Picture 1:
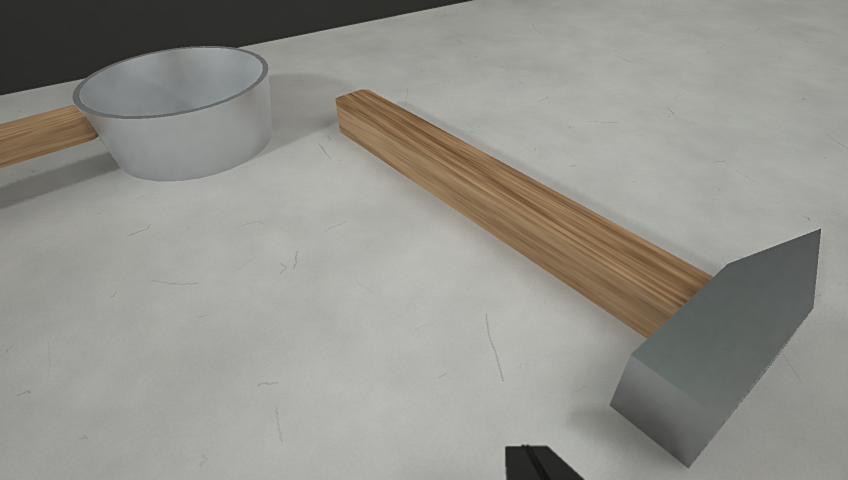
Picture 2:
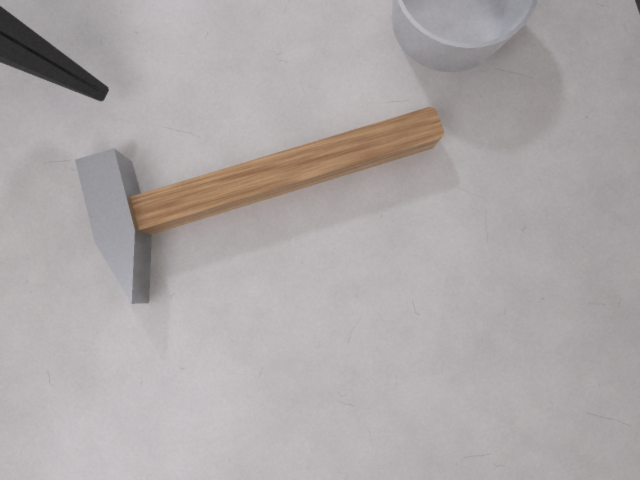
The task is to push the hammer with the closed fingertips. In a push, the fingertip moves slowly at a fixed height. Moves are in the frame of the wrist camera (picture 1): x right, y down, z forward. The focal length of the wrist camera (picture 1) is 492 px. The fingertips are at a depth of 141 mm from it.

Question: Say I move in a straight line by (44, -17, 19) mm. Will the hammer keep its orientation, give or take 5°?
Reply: Yes

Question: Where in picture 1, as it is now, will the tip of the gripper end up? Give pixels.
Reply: (646, 373)

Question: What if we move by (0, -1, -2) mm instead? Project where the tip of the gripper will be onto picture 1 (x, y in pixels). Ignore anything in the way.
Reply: (526, 448)

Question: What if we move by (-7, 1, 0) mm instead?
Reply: (500, 454)
